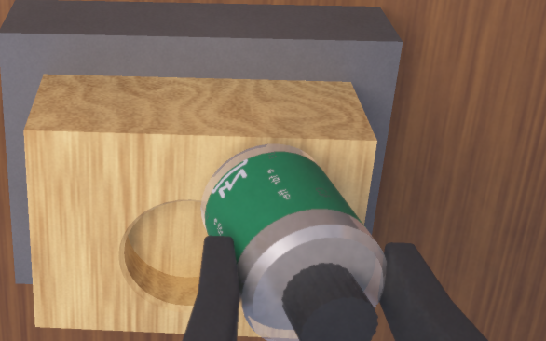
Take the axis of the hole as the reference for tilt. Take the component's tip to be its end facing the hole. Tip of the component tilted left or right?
Left
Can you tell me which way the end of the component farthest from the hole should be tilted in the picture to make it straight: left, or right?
Left
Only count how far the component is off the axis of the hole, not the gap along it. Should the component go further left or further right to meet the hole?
left
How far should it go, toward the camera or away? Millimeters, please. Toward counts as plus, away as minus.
-25.3 mm
